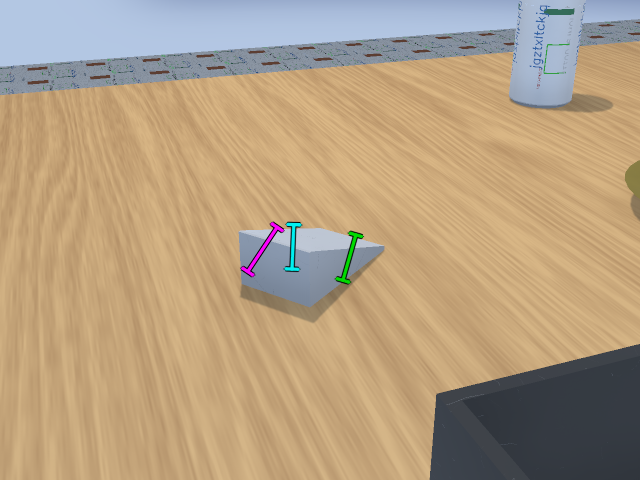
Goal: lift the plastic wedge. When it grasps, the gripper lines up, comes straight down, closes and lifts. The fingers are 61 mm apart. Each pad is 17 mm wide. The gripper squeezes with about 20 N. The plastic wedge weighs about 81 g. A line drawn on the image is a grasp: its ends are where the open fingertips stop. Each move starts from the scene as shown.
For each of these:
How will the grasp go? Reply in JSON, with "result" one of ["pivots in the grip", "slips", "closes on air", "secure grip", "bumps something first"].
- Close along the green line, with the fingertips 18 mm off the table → {"result": "slips"}
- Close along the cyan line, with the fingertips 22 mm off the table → {"result": "bumps something first"}
